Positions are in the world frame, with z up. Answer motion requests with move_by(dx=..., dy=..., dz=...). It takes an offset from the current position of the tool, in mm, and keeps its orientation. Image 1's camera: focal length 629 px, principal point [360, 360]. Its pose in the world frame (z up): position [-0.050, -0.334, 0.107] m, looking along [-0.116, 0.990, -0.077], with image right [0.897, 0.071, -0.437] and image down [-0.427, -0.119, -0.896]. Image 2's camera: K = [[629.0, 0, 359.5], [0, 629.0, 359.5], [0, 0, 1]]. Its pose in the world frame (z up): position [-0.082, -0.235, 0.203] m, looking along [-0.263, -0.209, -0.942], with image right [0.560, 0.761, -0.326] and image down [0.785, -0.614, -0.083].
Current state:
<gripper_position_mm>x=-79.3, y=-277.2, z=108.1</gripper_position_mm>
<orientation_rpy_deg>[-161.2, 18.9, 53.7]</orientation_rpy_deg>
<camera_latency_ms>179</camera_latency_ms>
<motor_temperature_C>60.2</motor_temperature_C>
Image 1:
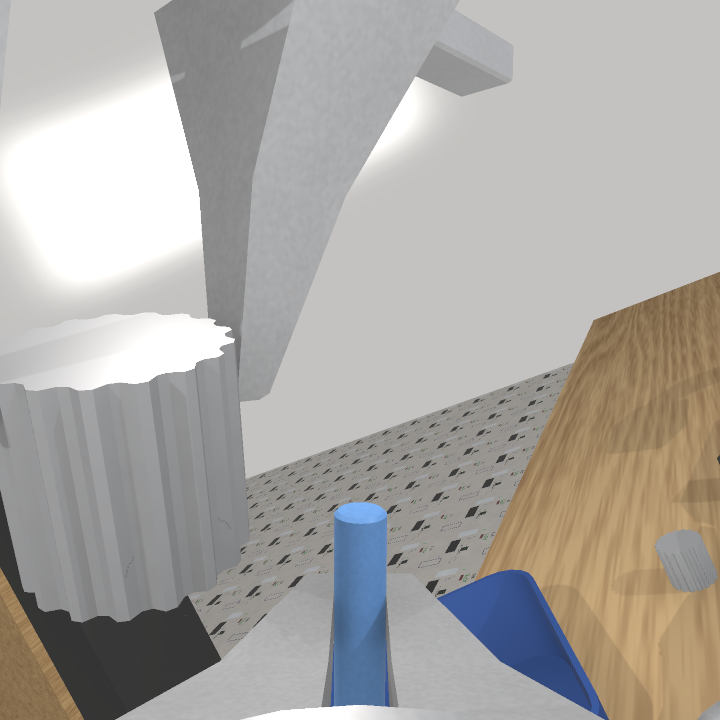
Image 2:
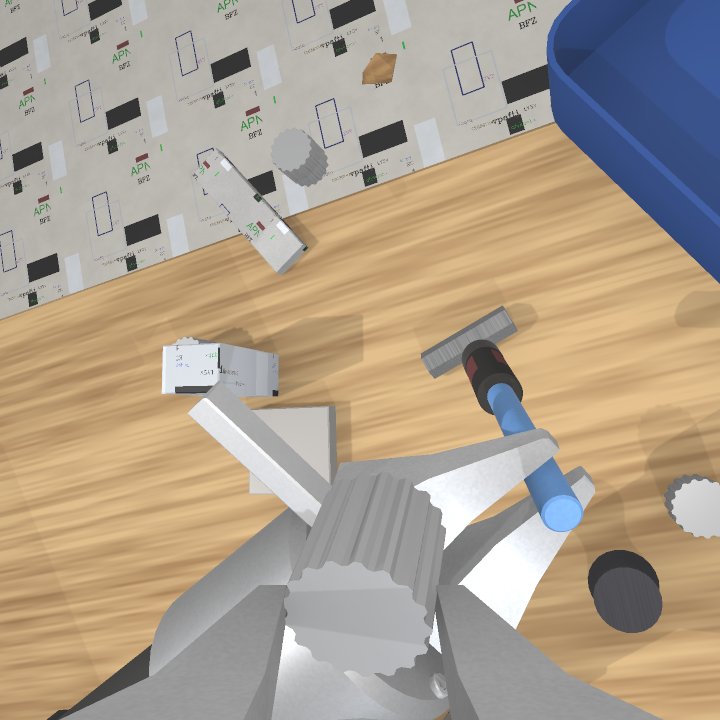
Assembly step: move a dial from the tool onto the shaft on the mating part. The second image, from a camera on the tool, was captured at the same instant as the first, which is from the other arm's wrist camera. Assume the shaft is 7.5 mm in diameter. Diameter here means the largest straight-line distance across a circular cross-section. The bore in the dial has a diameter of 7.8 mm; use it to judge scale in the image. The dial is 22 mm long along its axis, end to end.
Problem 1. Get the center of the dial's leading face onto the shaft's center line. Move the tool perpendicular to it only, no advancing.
move_by(dx=19.0, dy=24.8, dz=-9.4)

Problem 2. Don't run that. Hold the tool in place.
move_by(dx=0.0, dy=0.0, dz=0.0)

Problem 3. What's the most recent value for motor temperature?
60.2 C
